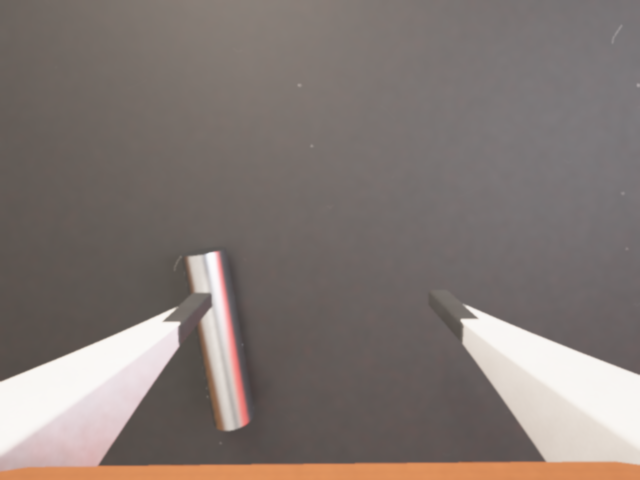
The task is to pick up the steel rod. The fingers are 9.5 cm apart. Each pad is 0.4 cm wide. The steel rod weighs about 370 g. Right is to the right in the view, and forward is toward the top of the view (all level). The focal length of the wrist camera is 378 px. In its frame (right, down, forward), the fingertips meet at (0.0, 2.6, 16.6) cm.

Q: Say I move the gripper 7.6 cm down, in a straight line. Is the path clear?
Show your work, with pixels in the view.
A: Path of the gripper's tip: (320, 298) to (319, 261)
Height above the table: 5.9 cm to -1.7 cm
After 3.7 cm, a finger hits the steel rod at (217, 282).
Answer: No.

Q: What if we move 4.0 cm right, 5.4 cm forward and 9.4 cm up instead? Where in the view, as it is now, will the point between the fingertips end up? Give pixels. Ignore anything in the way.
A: (558, 166)

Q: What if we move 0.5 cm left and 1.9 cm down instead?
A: (309, 285)

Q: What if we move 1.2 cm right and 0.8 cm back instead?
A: (347, 317)

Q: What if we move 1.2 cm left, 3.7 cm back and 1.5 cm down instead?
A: (296, 361)

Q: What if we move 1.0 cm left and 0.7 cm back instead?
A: (298, 314)

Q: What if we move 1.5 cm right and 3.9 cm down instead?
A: (348, 276)

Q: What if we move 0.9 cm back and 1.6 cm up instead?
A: (320, 331)
